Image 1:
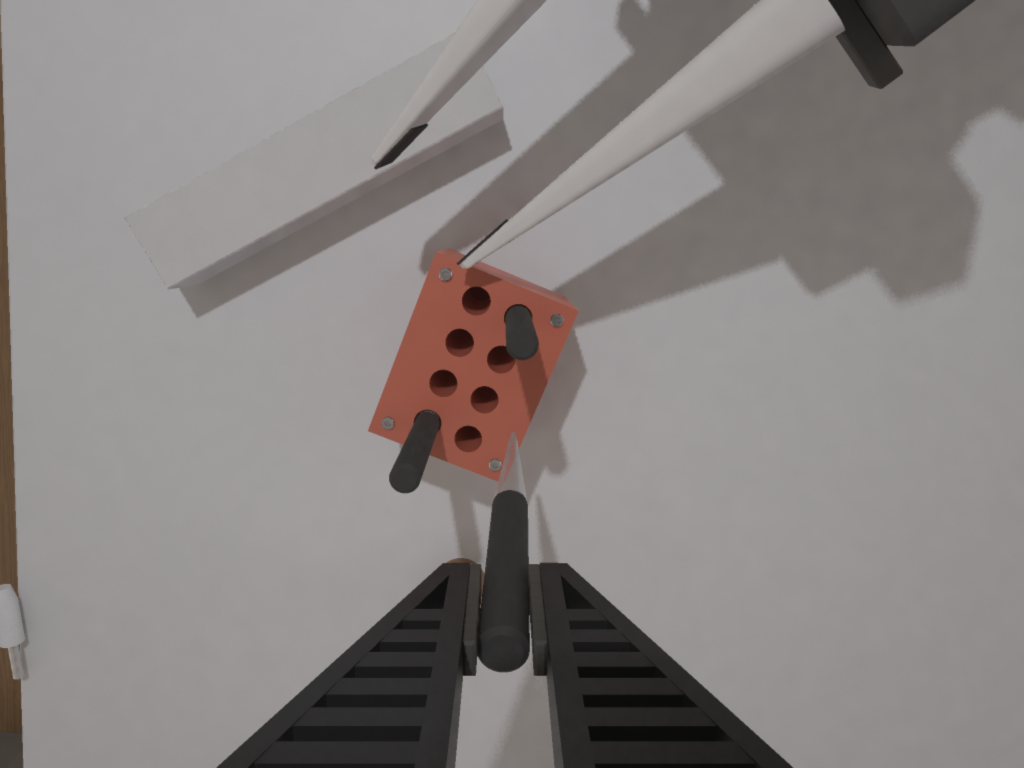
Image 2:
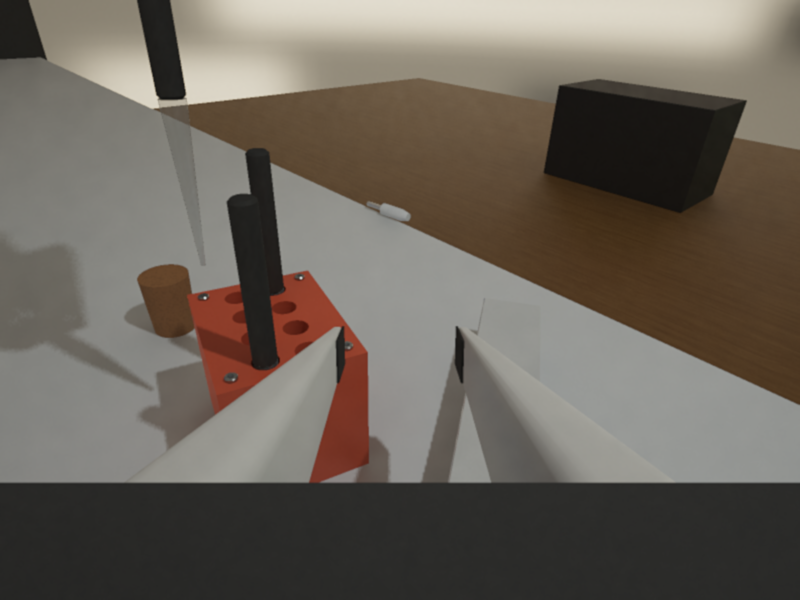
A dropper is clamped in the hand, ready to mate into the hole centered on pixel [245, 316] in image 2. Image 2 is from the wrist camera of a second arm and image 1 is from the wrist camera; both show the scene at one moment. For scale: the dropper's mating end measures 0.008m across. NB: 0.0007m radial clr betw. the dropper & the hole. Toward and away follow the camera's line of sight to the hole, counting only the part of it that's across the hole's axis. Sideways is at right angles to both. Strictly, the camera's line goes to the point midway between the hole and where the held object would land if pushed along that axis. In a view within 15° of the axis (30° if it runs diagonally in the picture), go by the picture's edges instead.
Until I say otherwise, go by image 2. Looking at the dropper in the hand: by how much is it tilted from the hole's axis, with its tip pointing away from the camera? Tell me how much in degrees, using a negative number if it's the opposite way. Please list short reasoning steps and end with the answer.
Tip at (203, 265)
50 mm back along its center line: (174, 112)
If it were straight, that would be at (172, 113)
The difference has a component of 1.3 px further from the camera
At about 0.7 px/mm, that's 1.3 / 0.7 = 1.9 mm
Its back end leans asin(1.9 / 50) = 2° that way, so its tip points nearer to the camera
=> -2
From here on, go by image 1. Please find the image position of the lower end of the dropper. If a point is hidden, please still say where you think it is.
(513, 434)
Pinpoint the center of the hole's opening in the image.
(484, 399)
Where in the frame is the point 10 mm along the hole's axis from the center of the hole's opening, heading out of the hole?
(483, 406)
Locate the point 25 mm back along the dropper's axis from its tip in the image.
(512, 462)
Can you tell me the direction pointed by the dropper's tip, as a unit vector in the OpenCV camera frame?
[0.03, -0.25, 0.97]
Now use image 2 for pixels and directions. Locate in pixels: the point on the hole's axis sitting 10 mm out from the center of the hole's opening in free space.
(241, 293)
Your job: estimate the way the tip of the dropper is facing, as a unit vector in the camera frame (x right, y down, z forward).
[-0.02, 0.87, 0.49]
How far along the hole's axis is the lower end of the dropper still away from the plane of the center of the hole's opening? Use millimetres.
23.4 mm
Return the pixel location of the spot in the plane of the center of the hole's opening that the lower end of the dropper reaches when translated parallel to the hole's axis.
(214, 321)
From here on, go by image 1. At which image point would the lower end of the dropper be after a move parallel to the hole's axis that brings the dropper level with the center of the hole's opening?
(512, 415)
